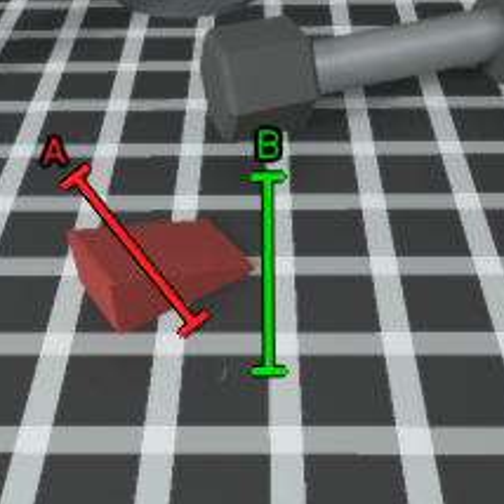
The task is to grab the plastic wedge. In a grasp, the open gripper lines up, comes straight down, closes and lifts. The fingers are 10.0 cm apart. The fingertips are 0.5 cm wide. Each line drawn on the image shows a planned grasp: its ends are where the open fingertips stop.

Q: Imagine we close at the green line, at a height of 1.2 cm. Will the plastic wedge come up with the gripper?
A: No.
